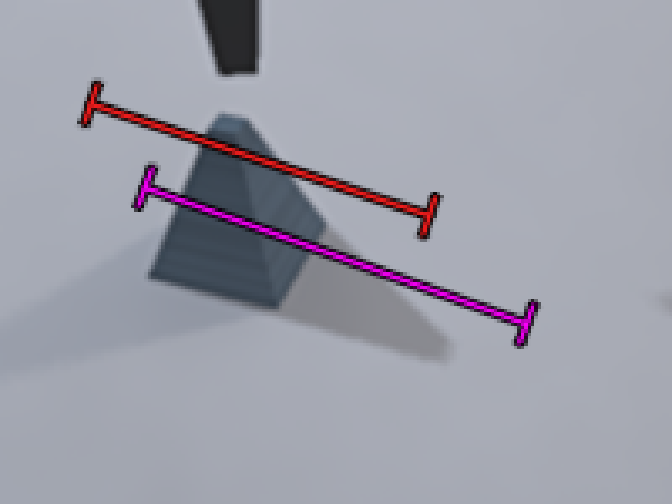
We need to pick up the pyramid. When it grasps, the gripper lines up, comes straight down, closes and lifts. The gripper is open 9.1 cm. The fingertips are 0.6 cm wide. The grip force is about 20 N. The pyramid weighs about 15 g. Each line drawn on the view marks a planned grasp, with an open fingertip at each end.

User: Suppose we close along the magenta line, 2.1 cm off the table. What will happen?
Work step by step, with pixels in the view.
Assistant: Open fingertips: (145, 187) and (526, 323)
Way in: clear.
The fingers overlap it by 0.3 cm from their tips.
They only catch its edge, so the first finger pushes it aside.
Answer: A finger catches its edge, and pushes it aside.
